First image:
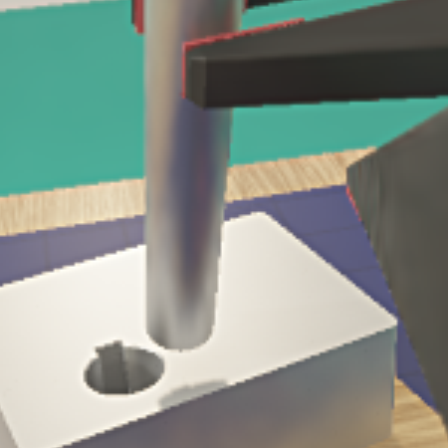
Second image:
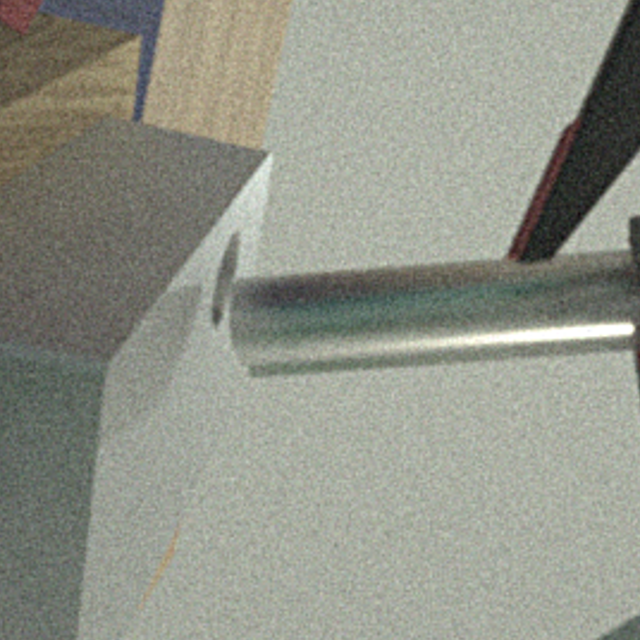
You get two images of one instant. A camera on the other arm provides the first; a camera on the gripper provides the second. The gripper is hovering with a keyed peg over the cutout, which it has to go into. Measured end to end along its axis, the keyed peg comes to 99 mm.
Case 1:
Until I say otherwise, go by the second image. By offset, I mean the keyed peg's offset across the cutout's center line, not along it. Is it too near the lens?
Yes
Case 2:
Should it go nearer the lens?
No
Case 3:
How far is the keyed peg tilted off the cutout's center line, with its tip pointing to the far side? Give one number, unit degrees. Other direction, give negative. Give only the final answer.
9
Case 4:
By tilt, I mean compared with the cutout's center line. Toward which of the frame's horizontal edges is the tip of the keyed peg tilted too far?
Toward the bottom edge
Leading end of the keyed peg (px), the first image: [179, 324]
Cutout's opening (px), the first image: [124, 369]
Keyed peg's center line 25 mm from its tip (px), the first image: [182, 246]
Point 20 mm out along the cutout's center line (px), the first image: [112, 294]
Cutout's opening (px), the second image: [226, 277]
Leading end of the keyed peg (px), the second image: [243, 321]
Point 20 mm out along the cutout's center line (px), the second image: [329, 299]
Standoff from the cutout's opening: 7 mm
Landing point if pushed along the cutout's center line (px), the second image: [204, 313]
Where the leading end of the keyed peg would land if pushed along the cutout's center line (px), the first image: [182, 349]
